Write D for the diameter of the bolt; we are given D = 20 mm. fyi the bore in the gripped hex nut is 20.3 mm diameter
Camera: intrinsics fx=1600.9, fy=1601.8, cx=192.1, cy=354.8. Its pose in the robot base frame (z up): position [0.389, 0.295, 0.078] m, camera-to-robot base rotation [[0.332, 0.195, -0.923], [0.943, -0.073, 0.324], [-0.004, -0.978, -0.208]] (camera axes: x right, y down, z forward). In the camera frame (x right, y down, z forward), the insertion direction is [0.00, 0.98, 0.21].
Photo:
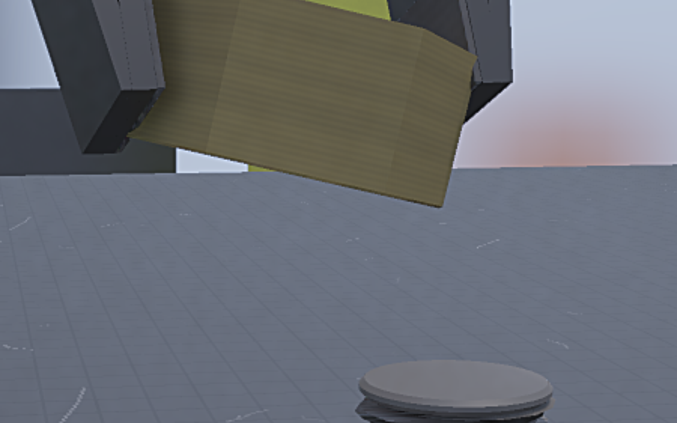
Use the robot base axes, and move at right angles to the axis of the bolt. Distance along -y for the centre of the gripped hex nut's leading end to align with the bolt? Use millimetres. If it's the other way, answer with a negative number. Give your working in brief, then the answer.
Move right ≈ 18.6 mm, along [0.43, 0.90, 0.00]
Move farther from the camera ≈ -18.9 mm, along [-0.90, 0.43, 0.00]
y: 18.6 × 0.9 + -18.9 × 0.43 = 8.6 mm
Final answer: -8.6
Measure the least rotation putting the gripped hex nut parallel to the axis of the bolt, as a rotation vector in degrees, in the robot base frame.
[14, 0, 0]
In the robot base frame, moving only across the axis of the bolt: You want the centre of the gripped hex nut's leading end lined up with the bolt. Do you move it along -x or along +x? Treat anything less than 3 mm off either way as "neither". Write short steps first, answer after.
Move right ≈ 18.6 mm, along [0.43, 0.90, 0.00]
Move farther from the camera ≈ -18.9 mm, along [-0.90, 0.43, 0.00]
x: 18.6 × 0.43 + -18.9 × -0.9 = 25.0 mm
Final answer: +x
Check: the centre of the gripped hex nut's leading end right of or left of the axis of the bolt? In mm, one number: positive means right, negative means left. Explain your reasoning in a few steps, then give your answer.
Bottom at (280, 172), bolt at (455, 379)
Gap along the axis ≈ 18.7 mm
Pushed straight on, it lands at (279, 338)
Its miss has a component of 176.0 px left
Scale that way ≈ 9.45 px/mm
Offset = 176.0 / 9.45 = 18.6 mm
Final answer: -18.6
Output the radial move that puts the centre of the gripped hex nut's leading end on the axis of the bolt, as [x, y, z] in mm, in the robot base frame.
[25.1, 8.6, 0.0]
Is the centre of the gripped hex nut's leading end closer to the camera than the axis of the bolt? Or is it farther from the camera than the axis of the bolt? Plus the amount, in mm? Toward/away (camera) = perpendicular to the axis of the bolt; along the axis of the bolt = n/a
Farther, 18.9 mm
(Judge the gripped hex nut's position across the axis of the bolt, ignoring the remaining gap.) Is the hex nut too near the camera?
No
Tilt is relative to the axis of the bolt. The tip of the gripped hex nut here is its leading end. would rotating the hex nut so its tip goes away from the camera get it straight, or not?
yes
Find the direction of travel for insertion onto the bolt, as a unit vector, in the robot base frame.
[0.00, 0.00, -1.00]
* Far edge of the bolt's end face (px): (450, 360)
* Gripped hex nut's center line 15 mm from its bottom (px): (311, 37)
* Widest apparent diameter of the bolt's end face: 183 px
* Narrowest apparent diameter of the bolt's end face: 40 px
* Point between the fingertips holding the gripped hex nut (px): (296, 118)
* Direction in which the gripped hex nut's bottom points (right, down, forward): [-0.22, 0.97, 0.12]
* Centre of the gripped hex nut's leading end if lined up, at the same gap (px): (460, 191)
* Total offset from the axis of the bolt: 26.6 mm
